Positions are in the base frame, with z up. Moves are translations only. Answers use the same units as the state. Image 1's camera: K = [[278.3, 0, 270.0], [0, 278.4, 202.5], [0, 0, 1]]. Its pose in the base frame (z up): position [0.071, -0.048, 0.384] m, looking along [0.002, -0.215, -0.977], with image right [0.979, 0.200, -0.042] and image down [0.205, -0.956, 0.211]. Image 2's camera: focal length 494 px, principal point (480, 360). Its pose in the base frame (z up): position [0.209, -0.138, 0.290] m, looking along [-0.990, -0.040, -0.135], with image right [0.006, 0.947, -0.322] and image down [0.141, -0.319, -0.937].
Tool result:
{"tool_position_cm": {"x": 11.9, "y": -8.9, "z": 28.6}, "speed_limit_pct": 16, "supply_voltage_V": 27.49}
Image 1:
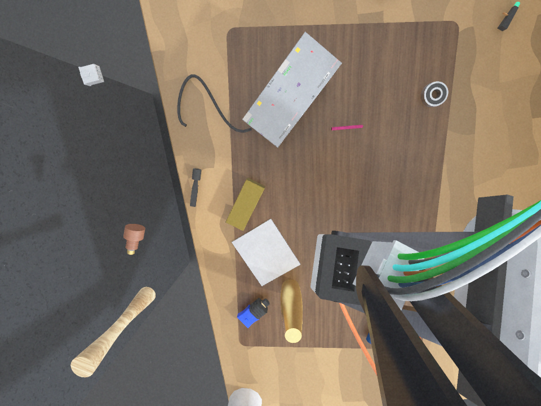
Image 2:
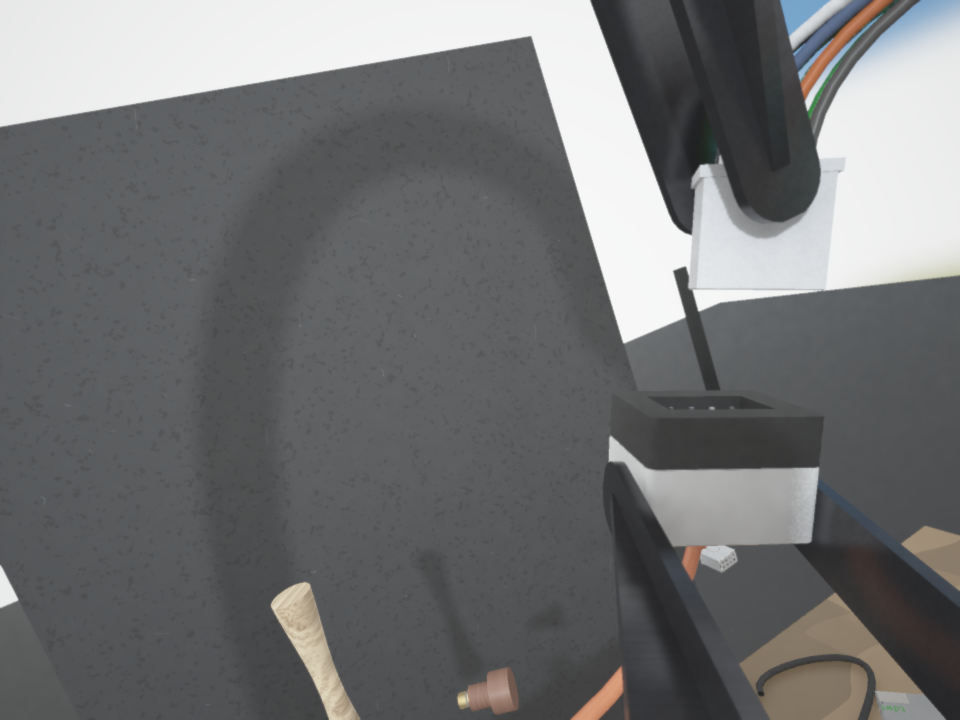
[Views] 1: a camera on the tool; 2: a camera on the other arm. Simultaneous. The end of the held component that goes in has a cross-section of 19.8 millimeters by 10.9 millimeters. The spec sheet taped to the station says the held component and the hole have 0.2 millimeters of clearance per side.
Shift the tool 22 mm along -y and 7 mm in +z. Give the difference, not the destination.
{"x": 0.0, "y": -2.2, "z": 0.7}
